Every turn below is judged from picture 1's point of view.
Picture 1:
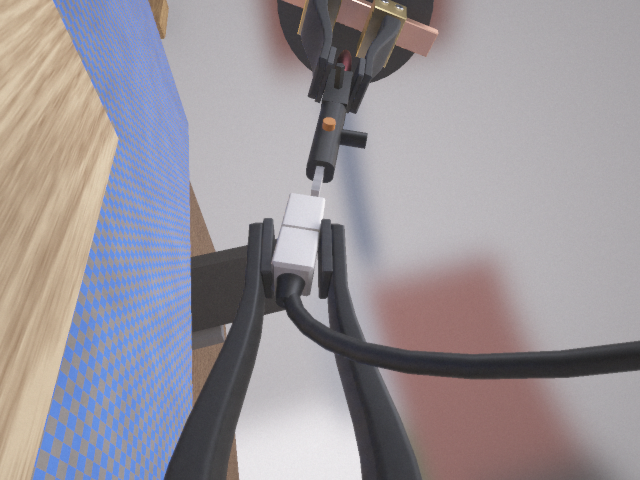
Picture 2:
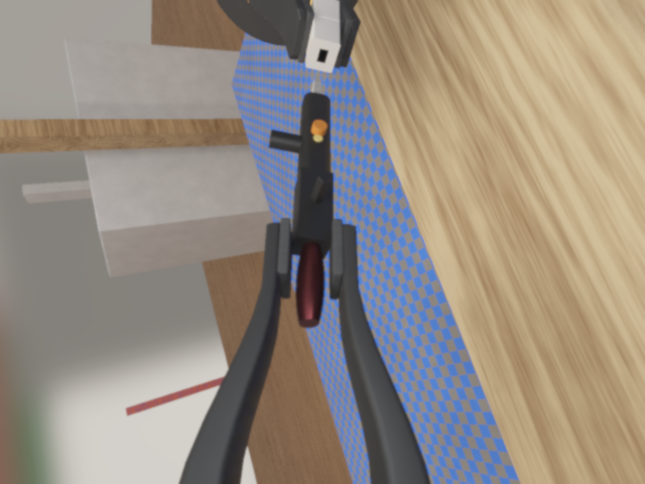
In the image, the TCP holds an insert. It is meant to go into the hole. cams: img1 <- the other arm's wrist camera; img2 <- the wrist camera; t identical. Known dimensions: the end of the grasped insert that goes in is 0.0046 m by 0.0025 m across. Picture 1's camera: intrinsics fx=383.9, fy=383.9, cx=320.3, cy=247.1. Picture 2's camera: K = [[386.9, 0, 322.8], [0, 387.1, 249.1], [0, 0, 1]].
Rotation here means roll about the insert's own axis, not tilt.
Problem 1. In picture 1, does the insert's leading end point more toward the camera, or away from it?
toward
